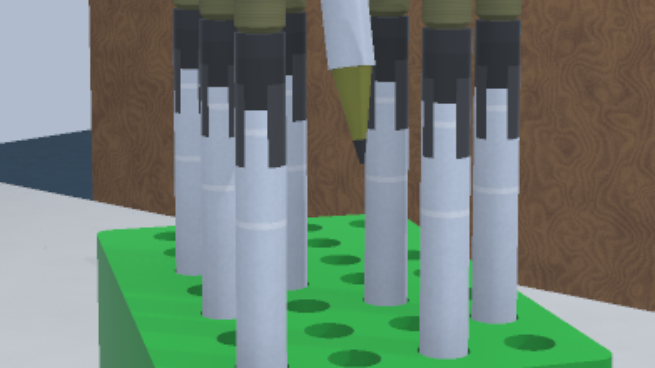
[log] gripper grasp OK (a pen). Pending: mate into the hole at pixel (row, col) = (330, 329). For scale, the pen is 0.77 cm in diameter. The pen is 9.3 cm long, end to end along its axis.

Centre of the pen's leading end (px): (362, 163)
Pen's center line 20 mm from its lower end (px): (348, 41)
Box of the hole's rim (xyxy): [304, 323, 354, 338]
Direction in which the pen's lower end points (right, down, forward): [0.11, 0.99, -0.07]
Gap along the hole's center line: 28.5 mm
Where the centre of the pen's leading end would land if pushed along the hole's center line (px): (361, 334)
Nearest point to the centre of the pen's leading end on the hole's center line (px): (329, 161)

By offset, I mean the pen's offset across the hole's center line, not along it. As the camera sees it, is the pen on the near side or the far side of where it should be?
the near side

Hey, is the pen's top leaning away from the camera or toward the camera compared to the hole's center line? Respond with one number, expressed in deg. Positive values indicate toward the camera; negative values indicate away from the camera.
-10

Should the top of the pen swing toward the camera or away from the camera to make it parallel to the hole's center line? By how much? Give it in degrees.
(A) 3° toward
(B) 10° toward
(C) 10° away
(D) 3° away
B

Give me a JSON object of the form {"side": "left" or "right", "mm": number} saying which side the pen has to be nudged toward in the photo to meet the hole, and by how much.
{"side": "left", "mm": 5.4}
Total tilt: 12°
